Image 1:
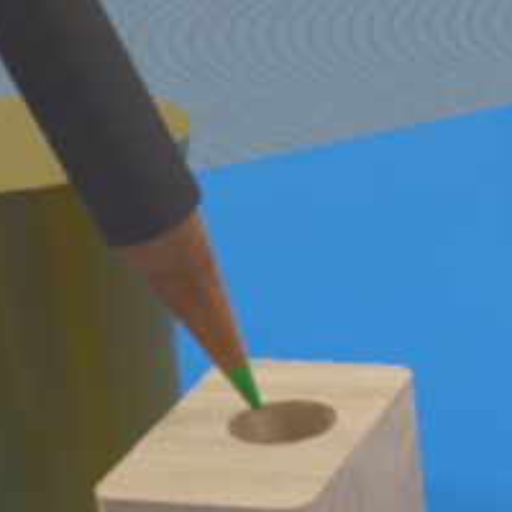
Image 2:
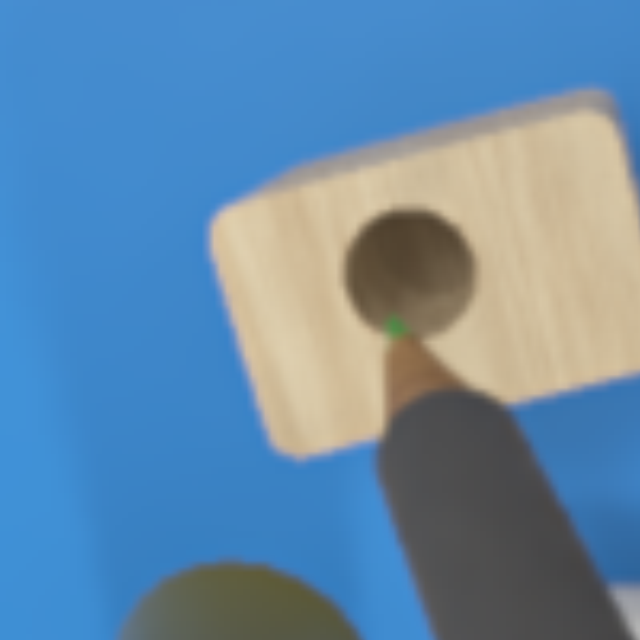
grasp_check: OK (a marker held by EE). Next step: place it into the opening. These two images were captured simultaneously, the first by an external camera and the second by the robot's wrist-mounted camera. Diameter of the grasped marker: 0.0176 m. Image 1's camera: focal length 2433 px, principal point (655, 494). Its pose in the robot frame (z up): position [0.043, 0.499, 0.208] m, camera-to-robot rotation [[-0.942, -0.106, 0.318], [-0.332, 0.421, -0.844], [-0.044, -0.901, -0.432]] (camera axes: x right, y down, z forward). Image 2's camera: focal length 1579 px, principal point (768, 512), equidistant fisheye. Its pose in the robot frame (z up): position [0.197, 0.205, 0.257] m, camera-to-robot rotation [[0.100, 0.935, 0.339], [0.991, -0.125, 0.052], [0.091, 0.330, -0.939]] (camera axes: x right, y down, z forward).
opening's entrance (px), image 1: (282, 421)
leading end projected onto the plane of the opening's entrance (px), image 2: (393, 323)
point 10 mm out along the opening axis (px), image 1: (276, 366)
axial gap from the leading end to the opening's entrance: 0.5 mm
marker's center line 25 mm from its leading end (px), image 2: (426, 401)
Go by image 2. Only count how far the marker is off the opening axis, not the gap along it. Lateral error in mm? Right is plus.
-2.6 mm
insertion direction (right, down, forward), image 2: [-0.09, -0.33, 0.94]
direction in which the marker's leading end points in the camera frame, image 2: [-0.37, -0.48, 0.79]
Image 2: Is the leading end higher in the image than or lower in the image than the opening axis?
lower
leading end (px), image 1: (258, 408)
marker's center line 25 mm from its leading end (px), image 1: (192, 288)
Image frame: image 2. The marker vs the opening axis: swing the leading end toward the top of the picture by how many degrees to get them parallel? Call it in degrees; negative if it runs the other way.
-11
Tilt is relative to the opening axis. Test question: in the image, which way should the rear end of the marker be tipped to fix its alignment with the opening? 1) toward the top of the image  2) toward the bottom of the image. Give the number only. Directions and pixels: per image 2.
1
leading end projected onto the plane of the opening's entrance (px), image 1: (258, 410)
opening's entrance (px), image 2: (409, 274)
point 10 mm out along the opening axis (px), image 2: (399, 289)
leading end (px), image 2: (392, 323)
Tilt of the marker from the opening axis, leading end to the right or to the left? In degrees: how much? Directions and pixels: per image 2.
16 degrees left
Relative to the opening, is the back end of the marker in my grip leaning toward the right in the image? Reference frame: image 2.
Yes
